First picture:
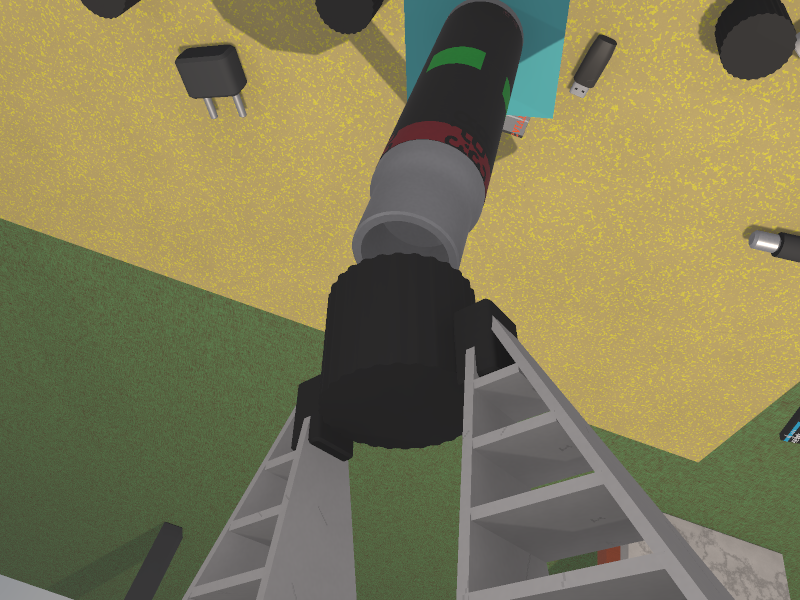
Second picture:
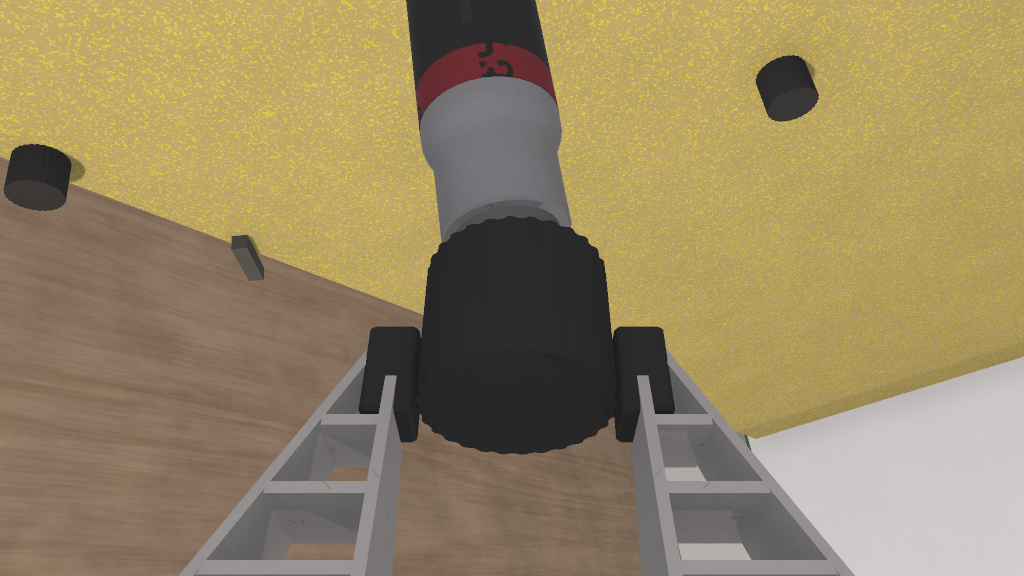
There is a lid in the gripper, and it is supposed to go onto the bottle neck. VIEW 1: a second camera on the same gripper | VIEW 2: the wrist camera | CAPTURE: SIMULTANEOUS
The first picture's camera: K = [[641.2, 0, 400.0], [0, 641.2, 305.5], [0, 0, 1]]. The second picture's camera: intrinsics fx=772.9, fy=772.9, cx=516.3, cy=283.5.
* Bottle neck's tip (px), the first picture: [404, 257]
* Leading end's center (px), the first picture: [401, 303]
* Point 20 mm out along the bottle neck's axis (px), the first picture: [379, 328]
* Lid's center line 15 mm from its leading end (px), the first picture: [401, 368]
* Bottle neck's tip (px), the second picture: [507, 235]
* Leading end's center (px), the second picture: [516, 278]
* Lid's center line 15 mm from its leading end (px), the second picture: [516, 356]
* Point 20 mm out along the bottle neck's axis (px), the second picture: [523, 342]
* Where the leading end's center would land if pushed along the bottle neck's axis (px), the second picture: [508, 225]
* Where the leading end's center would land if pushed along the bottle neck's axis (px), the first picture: [413, 269]

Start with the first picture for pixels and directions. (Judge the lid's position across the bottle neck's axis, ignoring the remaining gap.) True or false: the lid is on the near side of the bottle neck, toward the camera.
False

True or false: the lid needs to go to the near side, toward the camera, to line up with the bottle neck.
True

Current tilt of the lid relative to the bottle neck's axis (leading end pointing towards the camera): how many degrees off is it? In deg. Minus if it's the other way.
1.4

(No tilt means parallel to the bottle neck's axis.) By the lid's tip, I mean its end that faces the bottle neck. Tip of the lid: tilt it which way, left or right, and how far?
14.2° to the right

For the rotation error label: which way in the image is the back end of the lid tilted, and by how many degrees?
Right, 14.2°

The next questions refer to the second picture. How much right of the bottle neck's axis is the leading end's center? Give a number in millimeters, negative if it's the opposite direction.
0
